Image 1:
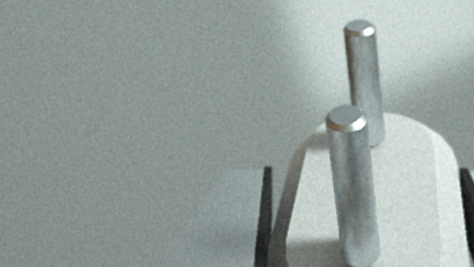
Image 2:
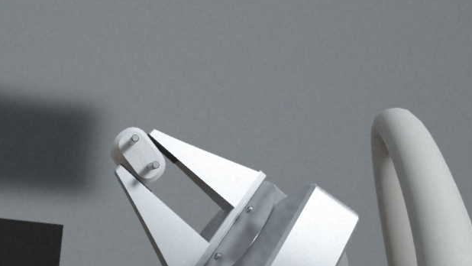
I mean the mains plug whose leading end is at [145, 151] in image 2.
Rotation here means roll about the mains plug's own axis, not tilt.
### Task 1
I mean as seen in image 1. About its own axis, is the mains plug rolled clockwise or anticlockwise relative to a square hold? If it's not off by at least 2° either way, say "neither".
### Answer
clockwise

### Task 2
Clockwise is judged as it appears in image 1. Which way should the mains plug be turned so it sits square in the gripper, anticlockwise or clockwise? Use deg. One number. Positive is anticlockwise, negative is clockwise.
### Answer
+9

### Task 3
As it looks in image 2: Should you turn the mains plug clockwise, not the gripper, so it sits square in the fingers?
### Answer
no

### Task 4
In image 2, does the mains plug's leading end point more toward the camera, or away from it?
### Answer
toward

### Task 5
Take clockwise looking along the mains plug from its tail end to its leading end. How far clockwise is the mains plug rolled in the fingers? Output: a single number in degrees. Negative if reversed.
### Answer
-9
